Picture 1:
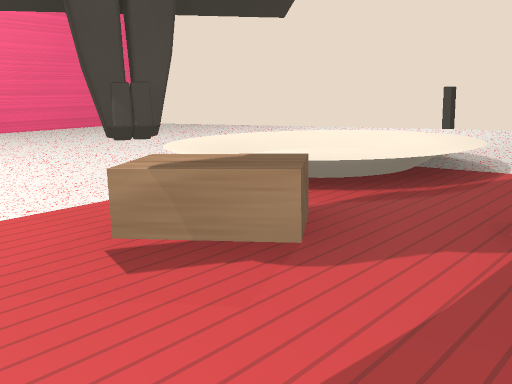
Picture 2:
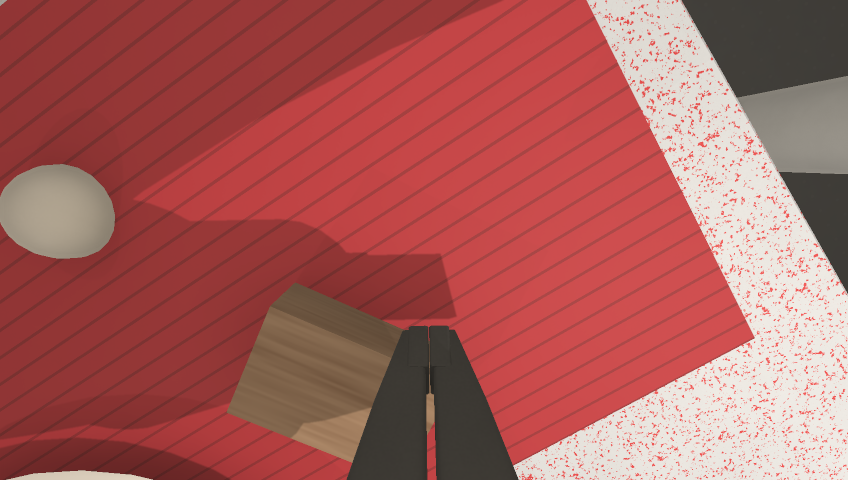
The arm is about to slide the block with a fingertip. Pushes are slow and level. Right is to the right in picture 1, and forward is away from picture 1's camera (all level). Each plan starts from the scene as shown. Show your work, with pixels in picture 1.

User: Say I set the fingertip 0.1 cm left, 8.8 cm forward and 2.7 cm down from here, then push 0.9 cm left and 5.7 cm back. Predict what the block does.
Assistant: Center of mass: (217, 192)
Path: (176, 174) to (132, 197)
Looking along the push, its line passes 3.2 cm right of the center of mass.
Pushing on the right turns it counterclockwise.
Answer: It slides, and turns counterclockwise by about 45° (seen from above).

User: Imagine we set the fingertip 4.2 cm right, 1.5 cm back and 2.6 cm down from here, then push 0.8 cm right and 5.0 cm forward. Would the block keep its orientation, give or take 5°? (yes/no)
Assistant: Center of mass: (217, 192)
Path: (262, 217) to (280, 187)
Looking along the push, its line passes 2.6 cm right of the center of mass.
Pushing on the right turns it counterclockwise.
Answer: no
